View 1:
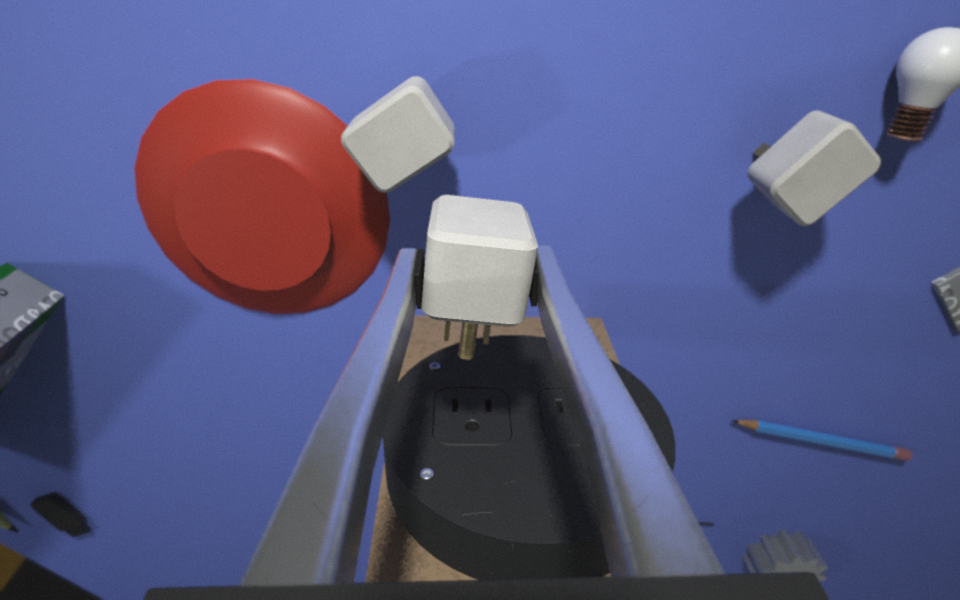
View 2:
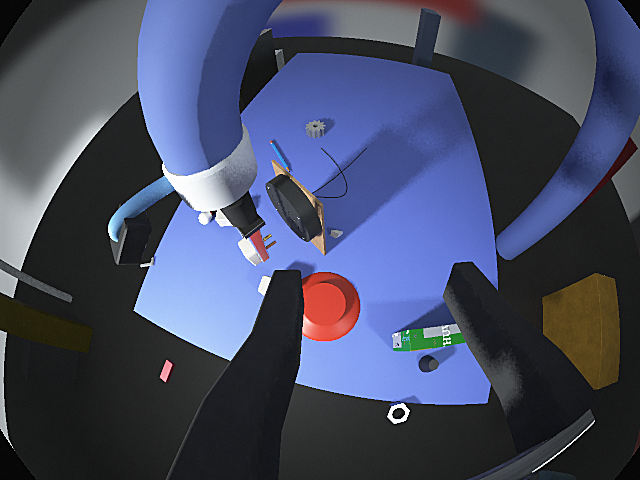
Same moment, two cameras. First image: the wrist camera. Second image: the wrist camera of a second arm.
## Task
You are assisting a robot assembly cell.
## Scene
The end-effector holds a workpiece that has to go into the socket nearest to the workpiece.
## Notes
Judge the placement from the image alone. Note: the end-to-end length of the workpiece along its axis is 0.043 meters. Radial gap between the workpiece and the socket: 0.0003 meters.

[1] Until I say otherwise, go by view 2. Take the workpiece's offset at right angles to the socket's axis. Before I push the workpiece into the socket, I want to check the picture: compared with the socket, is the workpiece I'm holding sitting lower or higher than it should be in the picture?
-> higher
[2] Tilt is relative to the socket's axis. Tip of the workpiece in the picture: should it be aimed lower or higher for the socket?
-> higher
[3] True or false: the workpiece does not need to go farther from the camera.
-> False
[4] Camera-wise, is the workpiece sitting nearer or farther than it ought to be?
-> nearer
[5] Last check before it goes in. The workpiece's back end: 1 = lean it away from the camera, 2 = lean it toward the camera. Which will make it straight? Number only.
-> 2
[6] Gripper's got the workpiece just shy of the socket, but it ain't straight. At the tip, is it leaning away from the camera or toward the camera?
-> Toward
